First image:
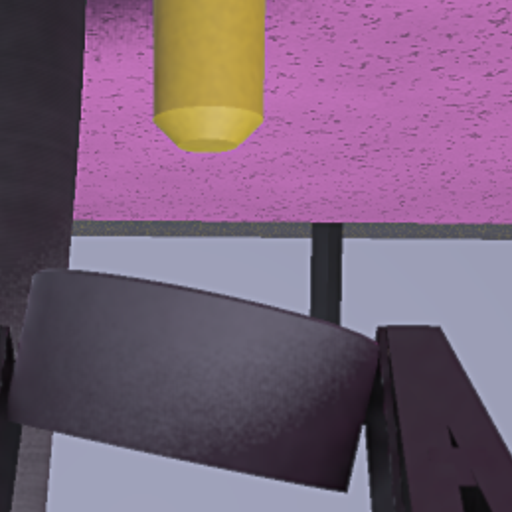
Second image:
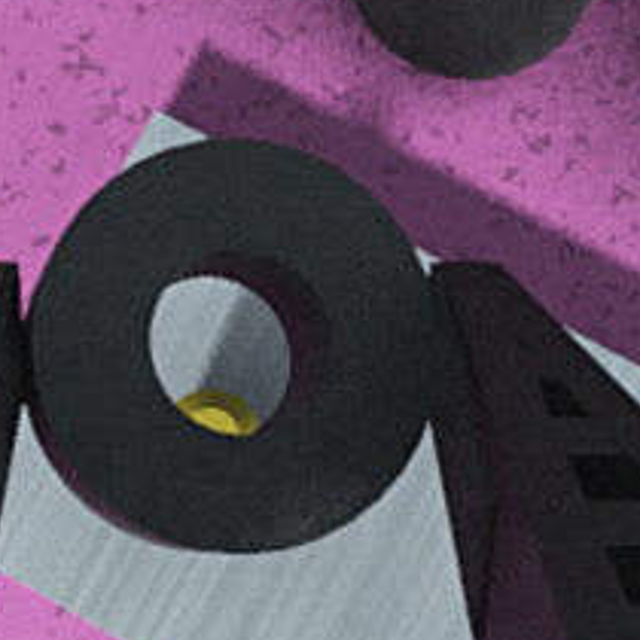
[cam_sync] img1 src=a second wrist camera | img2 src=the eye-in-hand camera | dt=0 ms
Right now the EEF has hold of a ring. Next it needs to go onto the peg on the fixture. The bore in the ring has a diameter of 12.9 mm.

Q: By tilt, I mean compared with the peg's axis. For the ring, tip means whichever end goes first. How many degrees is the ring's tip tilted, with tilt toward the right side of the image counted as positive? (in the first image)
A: 12°
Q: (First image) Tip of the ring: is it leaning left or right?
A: Right.
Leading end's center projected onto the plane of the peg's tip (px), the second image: (209, 377)
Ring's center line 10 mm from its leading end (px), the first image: (181, 429)
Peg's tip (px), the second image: (210, 436)
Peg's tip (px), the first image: (207, 146)
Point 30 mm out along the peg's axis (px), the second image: (206, 404)
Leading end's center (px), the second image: (208, 360)
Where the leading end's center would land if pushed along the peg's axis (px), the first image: (208, 160)
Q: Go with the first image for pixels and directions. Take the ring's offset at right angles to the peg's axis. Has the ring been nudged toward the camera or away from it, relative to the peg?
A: Away from it
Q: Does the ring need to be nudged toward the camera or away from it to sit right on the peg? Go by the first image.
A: Toward it
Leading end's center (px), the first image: (207, 311)
